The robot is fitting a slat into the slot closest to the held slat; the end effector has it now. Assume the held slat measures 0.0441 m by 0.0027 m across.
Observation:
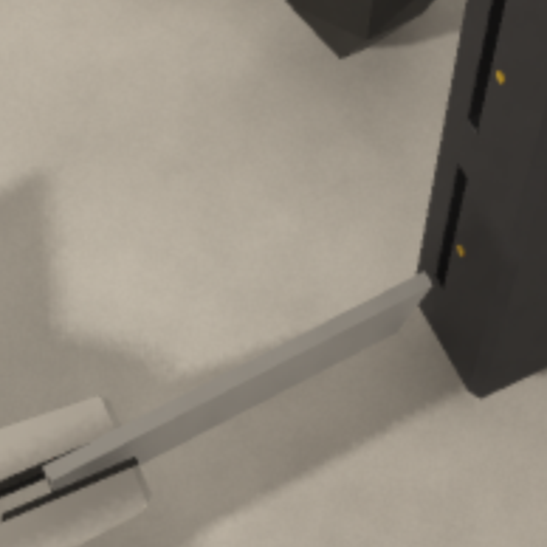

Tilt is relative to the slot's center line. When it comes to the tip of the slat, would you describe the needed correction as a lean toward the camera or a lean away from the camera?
Away
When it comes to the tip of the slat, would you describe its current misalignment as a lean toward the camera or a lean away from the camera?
Toward
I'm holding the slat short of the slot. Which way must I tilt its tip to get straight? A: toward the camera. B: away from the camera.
B
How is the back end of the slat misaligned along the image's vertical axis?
Tilted down
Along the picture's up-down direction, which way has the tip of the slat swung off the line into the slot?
Upward
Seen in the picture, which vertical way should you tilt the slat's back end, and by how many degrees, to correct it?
Up, 3°
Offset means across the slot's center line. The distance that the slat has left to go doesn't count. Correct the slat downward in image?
No
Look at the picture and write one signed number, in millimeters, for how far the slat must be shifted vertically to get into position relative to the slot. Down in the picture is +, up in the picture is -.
-9 mm
